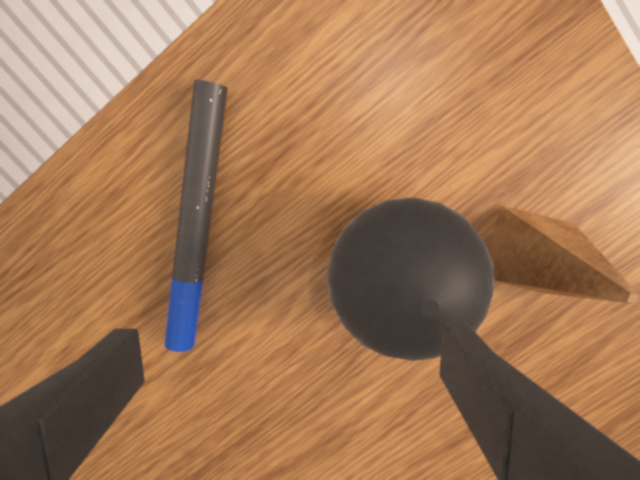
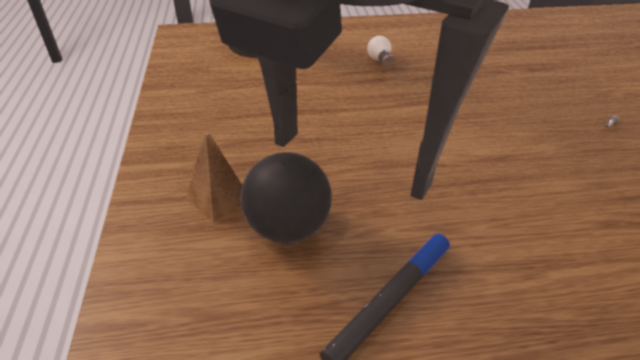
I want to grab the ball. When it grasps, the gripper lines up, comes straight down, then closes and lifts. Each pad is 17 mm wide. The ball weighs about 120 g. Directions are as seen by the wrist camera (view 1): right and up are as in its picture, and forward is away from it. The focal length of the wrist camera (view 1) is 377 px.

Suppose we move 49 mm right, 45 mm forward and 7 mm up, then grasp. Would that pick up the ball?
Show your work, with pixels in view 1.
Open fingertips: [298, 309] and [517, 304]
Their height above the table: 44 mm
Way in: clear.
The fingers overlap it by 29 mm from their tips.
Width at the pads: 70 mm
Once gripped, the pads press on it about 15° from head-on.
Weight: about 120 g
Center of mass: [406, 277], 12 mm horizontally from the middle of where it's gripped
The pads can hold that.
Answer: Yes
